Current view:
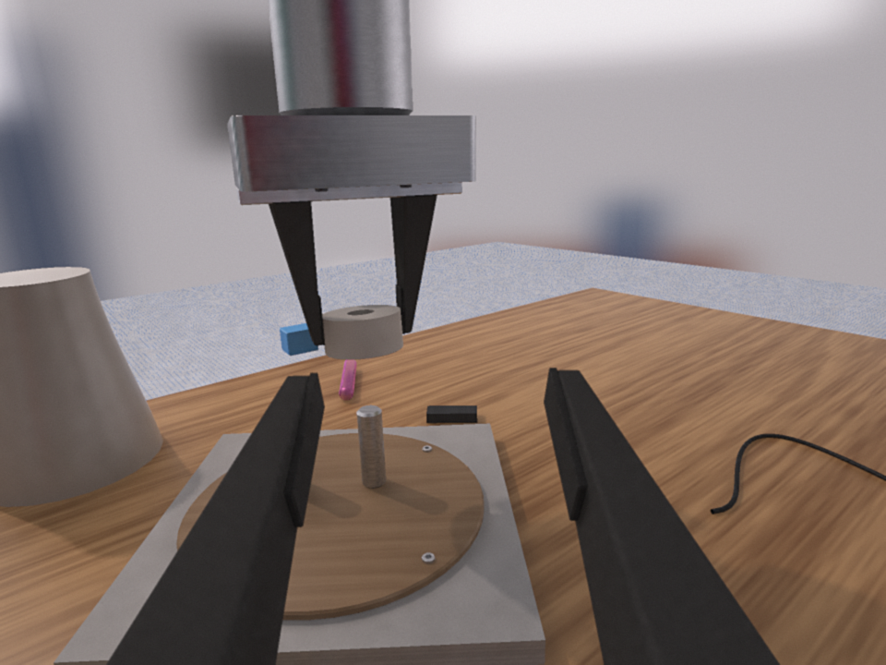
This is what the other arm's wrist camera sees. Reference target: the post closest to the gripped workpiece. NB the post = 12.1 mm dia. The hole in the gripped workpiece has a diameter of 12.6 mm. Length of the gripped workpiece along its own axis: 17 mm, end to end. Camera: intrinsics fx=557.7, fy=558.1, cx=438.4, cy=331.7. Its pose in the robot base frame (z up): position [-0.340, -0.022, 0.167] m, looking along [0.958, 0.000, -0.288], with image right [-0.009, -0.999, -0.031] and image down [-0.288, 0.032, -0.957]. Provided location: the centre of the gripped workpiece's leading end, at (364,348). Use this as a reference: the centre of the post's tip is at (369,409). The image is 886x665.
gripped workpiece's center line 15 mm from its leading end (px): (361,317)
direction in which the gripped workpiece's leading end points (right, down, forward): [0.07, 0.97, 0.23]
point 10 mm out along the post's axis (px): (367,390)
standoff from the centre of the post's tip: 30.7 mm
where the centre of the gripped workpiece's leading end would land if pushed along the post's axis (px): (369,409)
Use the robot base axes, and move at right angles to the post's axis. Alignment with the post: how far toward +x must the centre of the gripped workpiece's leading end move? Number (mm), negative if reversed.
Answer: -0.2
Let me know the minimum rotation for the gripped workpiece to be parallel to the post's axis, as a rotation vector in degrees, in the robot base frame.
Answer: [2, -3, 0]
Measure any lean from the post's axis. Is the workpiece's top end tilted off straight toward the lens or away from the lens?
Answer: Away from the lens, 4 degrees.
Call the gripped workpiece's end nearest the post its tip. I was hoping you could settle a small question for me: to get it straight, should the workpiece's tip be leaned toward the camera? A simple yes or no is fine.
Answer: No
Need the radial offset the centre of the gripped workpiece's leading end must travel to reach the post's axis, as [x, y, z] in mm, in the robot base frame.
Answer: [-0.2, 0.0, 0.0]
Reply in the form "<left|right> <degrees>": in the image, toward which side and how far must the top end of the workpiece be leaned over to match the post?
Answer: right 2
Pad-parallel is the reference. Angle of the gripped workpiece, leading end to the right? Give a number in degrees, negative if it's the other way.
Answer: 1
